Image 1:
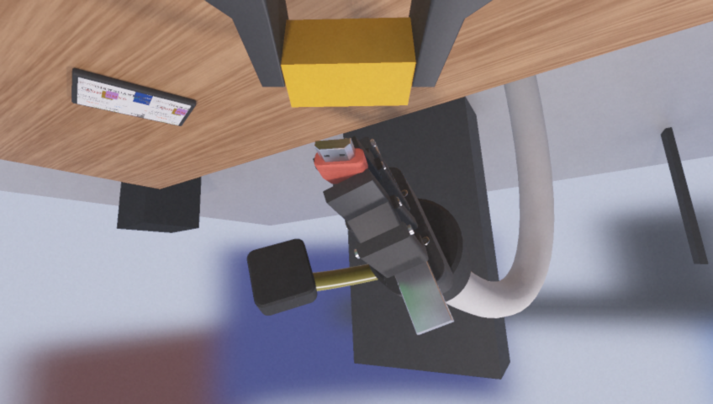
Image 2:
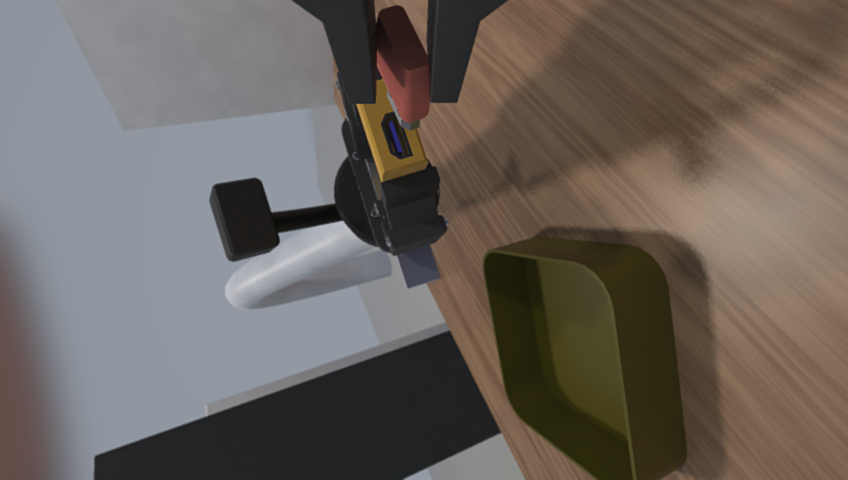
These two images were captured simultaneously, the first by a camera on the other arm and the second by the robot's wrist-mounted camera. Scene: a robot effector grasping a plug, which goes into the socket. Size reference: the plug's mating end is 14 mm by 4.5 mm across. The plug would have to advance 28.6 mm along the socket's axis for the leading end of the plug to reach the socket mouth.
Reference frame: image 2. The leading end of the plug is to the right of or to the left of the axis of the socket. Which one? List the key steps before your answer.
Tip at x=401, y=109, socket at x=395, y=135
Gap along the axis ≈ 28.6 mm
Pushed straight in, it lands at x=397, y=142
Its miss has a component of 3.0 px to the right
Scale that way ≈ 2.91 px/mm
Offset = 3.0 / 2.91 = 1.0 mm
So: Right
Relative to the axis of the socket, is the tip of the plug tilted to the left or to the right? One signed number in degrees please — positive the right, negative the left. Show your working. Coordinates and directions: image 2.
Tip at x=401, y=109
20 mm back along its center line: x=402, y=57
If it were straight, that would be at x=406, y=73
The difference has a component of 5.3 px to the left
At about 4.47 px/mm, that's 5.3 / 4.47 = 1.2 mm
Its back end leans asin(1.2 / 20) = 3° that way, so its tip points to the right
So: 3
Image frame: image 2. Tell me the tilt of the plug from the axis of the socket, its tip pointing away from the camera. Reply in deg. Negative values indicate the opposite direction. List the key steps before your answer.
If it were straight, the plug would be seen about 23° from end-on
It's seen about 34° from end-on
Its back end leans 34 - 23 = 11° further from the camera, so its tip points nearer to the camera
So: -11
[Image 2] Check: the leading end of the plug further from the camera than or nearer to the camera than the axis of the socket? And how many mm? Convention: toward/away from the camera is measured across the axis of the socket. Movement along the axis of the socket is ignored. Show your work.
Image 2: tip at x=401, y=109, socket at x=395, y=135
Image 1: tip at x=332, y=144, socket at x=334, y=86
Let g be the gap along the axis, d the offset away from image 2's camera, and s the offset to the right in image 2
s ≈ 1.0 mm
In image 2 it looks 7.1 mm out along the axis: 0.33 g + 0.95 d - 0.01 s = 7.1
In image 1 it looks 20.1 mm out along the axis: 0.71 g - 0.24 d - 0.67 s = 20.1
Solving: g = 28.4 mm, d = -2.4 mm
So: Nearer, 2.4 mm
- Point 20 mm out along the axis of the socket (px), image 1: x=337, y=129
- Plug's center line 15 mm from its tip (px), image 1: x=341, y=164
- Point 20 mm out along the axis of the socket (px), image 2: x=397, y=113
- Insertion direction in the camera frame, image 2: [-0.08, 0.08, 0.99]
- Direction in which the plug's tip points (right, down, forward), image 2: [-0.04, 0.27, 0.96]
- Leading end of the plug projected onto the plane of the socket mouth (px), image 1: x=325, y=87
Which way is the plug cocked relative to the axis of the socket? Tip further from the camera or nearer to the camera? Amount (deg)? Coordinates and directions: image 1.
0°
